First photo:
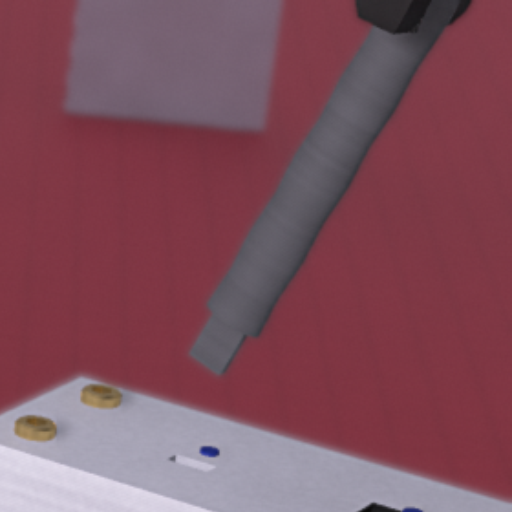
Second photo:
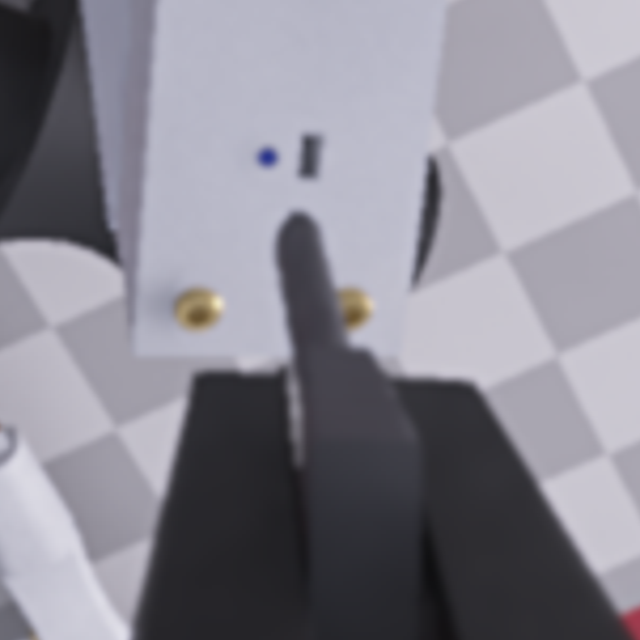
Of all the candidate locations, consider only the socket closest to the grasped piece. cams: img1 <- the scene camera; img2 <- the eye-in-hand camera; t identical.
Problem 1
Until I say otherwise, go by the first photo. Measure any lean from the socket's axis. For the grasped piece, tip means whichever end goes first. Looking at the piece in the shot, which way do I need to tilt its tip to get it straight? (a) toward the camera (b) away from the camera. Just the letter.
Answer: a
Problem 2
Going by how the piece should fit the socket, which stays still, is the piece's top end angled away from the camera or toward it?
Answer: The top end is angled 2.3 degrees toward the camera.
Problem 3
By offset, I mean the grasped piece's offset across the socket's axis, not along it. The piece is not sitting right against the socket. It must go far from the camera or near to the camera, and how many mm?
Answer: Near to the camera, by 3 mm.
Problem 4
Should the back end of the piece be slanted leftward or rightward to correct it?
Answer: It should be slanted leftward.
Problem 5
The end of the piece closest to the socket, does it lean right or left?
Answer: It leans left.
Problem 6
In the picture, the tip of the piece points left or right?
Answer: left
